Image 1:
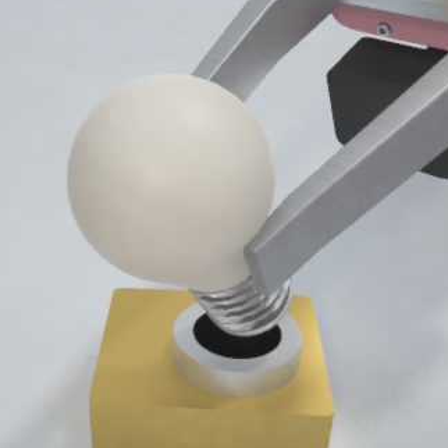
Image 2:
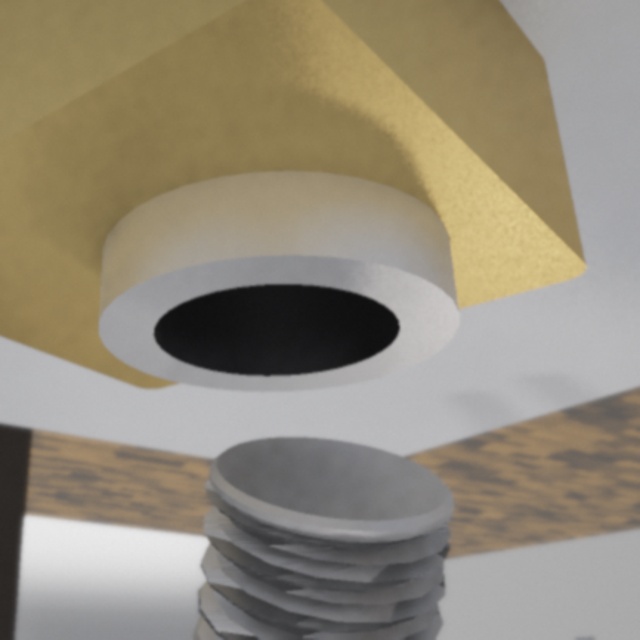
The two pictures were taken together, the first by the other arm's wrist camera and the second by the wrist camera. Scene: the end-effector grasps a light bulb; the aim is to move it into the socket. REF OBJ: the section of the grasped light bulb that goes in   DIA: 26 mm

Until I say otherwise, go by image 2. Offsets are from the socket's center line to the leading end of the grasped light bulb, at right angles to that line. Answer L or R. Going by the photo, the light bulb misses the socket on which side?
R
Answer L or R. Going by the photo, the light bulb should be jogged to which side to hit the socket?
L
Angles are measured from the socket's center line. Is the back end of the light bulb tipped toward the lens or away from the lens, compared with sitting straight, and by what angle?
Away from the lens, 33°
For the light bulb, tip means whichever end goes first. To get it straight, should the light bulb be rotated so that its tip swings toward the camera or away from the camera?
Away from the camera
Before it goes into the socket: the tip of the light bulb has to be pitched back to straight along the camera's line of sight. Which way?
Away from the lens
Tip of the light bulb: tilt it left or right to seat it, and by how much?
Left by 8°
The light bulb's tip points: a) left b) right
b
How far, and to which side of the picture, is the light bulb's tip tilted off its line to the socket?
8° to the right
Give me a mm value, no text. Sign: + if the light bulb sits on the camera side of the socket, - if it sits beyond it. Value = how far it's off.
-1.8
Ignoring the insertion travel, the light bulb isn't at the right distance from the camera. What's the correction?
Bring it closer to the camera.
